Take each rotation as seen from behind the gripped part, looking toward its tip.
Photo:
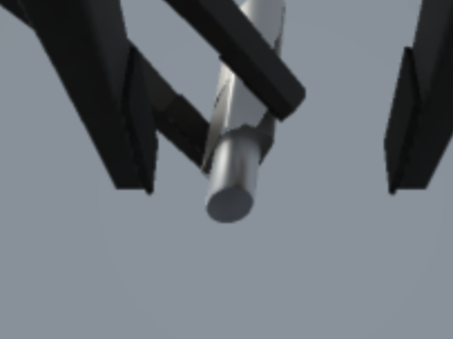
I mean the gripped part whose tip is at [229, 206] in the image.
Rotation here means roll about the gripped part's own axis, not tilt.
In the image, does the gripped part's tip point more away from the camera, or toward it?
toward
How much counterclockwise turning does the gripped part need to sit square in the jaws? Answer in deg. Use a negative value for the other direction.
+18
